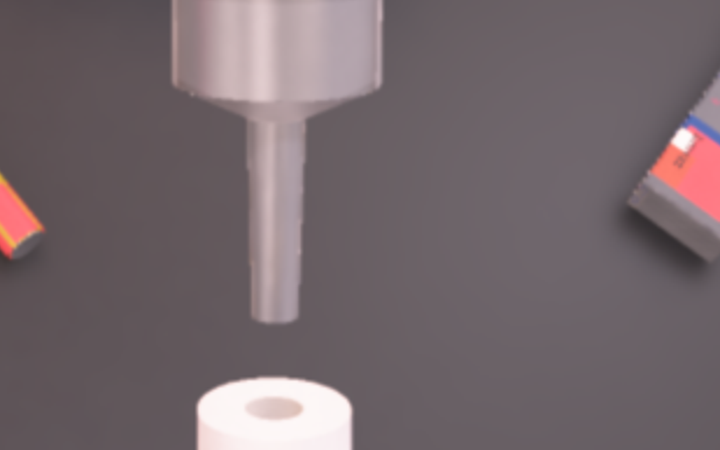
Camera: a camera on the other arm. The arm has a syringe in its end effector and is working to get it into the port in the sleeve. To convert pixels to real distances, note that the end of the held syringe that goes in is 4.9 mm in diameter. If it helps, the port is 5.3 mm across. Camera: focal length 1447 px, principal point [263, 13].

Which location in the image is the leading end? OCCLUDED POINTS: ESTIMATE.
[274, 315]

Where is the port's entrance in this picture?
[274, 408]

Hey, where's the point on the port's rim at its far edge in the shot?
[274, 396]

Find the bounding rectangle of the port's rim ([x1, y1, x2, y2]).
[244, 396, 304, 420]

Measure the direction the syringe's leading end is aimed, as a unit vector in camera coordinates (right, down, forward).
[-0.01, 0.99, 0.13]

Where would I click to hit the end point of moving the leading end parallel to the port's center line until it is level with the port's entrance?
[274, 408]
